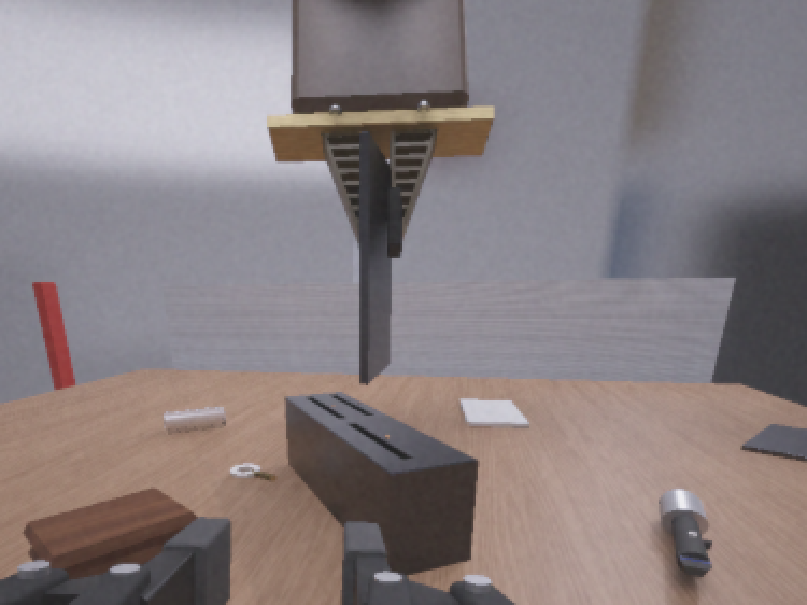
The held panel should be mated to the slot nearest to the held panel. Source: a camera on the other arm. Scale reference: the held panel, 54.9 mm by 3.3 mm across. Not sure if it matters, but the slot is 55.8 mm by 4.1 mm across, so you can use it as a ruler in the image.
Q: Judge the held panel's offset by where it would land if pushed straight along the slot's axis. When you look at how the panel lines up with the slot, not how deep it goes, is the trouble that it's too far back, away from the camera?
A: Yes
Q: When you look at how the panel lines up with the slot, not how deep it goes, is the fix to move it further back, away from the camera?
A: No
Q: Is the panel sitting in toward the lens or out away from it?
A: out
